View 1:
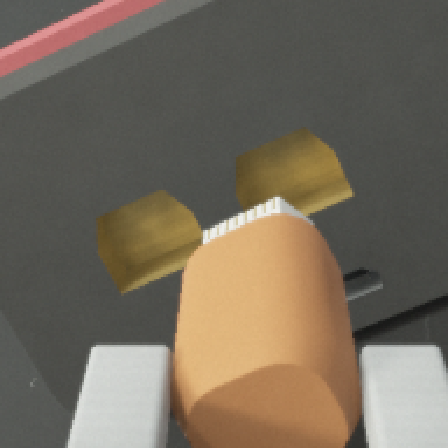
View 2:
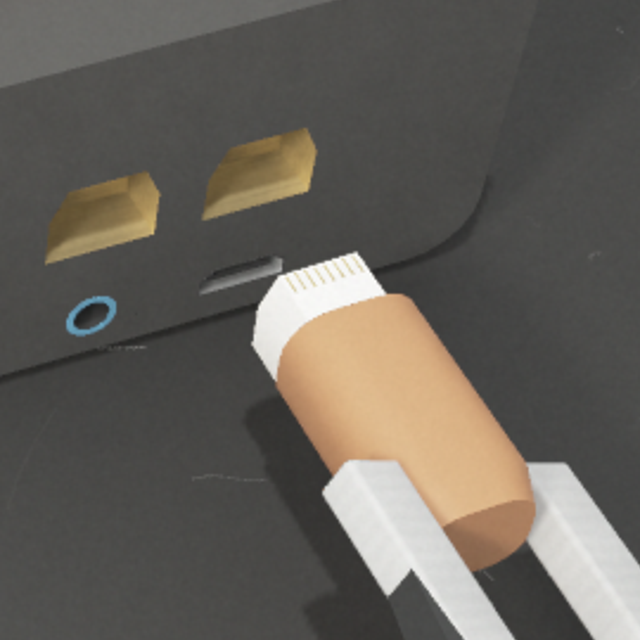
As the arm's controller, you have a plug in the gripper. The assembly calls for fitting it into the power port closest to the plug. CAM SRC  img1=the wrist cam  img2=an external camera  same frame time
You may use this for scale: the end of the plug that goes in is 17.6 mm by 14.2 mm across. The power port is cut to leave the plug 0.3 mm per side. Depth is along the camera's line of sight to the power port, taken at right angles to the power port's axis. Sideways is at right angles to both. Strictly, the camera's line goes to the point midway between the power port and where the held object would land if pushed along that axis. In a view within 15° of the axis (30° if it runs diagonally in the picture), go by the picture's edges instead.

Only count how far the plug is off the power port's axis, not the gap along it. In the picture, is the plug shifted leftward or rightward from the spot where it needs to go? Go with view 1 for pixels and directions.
It's shifted leftward.

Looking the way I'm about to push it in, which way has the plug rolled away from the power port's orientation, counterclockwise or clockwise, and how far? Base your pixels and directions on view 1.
Counterclockwise, 2.0°.

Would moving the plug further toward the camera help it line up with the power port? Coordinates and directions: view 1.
Yes

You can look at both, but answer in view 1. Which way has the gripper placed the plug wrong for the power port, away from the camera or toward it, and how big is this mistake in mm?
Away from the camera, 1.5 mm.
